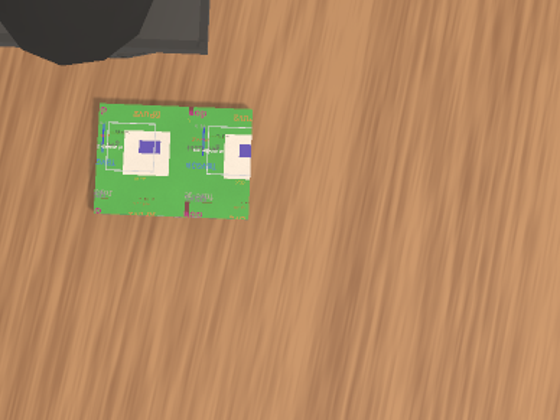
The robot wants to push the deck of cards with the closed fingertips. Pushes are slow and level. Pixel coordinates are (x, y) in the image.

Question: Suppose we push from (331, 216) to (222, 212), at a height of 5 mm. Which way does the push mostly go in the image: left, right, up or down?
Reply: left

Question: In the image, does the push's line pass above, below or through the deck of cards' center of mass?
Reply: Below it

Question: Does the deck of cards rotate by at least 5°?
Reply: Yes
